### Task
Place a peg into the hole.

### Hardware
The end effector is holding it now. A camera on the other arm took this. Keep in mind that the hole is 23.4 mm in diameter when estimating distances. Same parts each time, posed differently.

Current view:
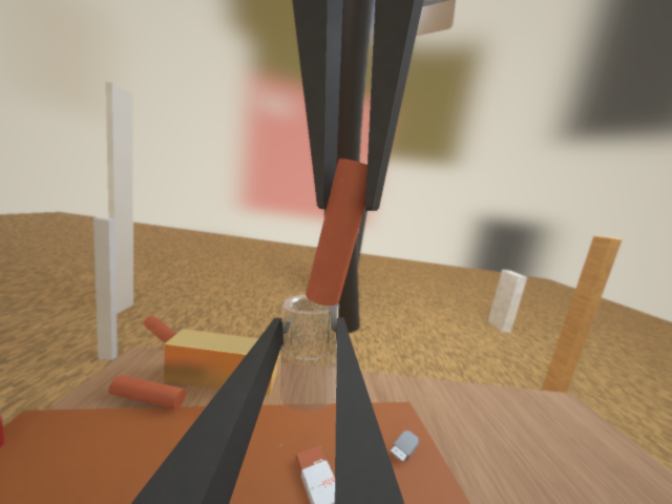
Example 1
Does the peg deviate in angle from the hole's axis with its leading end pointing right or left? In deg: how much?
12° left

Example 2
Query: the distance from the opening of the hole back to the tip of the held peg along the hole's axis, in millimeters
4.6

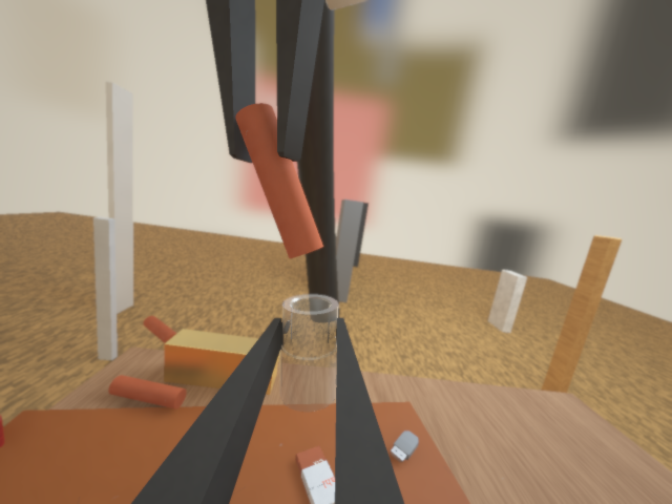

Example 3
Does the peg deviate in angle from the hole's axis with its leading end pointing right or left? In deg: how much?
21° right

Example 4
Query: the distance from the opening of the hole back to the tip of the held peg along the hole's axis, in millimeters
32.4

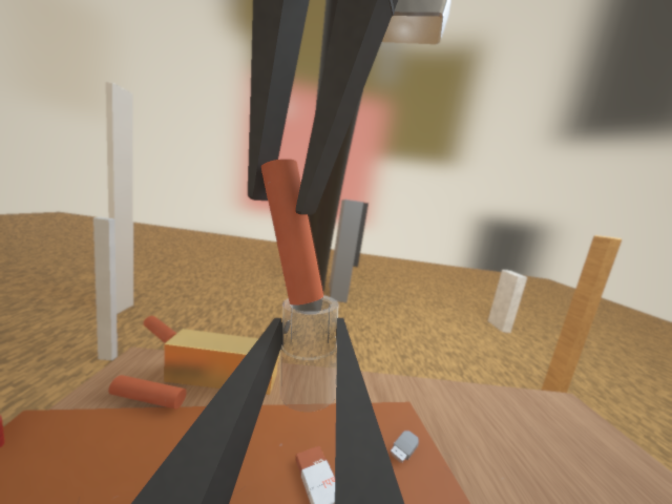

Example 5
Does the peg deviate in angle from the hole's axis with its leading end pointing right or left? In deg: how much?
12° right

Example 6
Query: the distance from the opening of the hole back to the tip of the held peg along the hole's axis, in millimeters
4.4

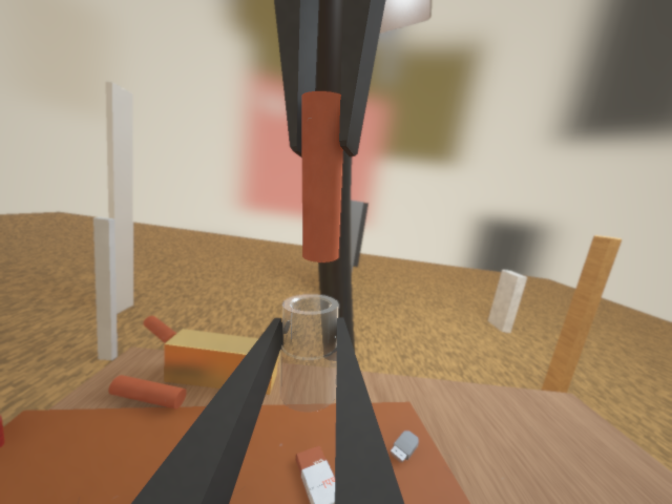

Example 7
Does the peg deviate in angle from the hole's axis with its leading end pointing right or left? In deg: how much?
1° right

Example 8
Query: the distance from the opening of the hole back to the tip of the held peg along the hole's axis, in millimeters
30.7

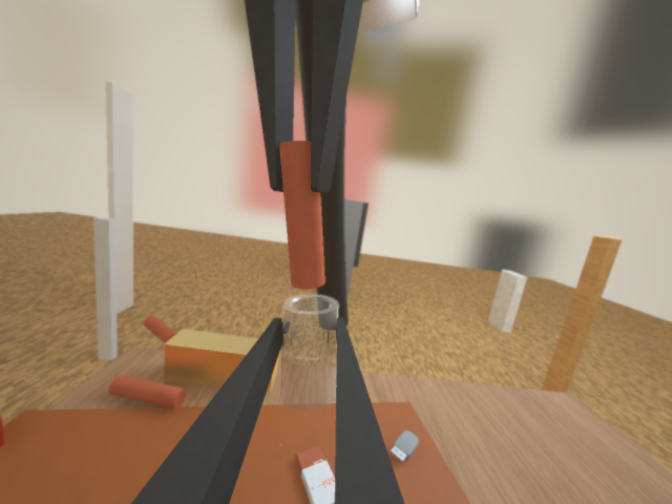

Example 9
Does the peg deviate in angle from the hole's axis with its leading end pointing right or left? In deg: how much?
5° right

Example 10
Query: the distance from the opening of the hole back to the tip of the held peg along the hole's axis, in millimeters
12.5

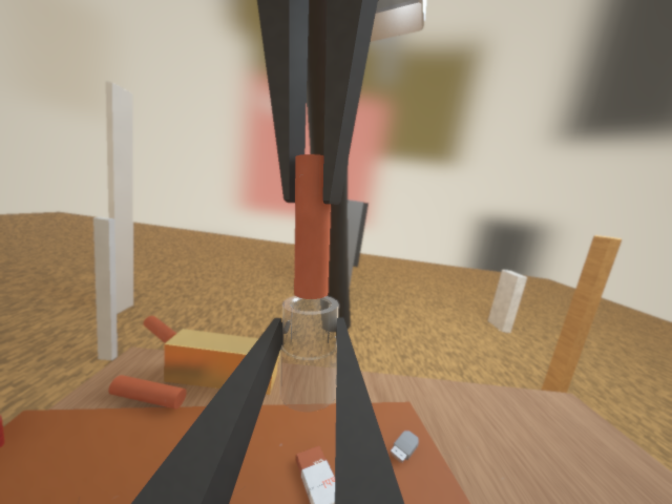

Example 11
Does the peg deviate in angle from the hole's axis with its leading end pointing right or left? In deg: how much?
0°

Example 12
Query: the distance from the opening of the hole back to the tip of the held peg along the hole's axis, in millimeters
6.2

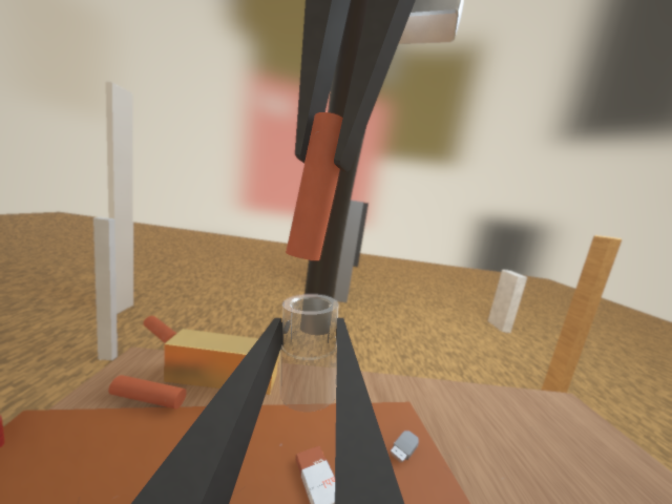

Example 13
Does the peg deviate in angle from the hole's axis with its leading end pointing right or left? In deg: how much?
11° left

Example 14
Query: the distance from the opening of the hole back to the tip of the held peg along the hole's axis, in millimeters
28.9

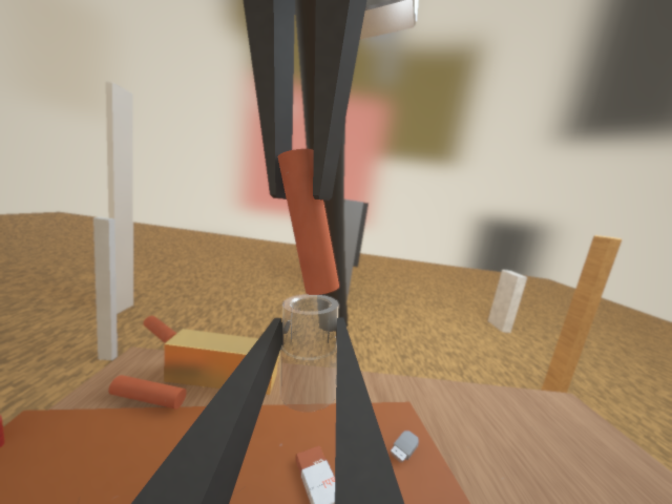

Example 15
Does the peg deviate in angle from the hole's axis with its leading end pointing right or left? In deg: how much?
12° right

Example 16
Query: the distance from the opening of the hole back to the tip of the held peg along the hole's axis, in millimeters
9.7
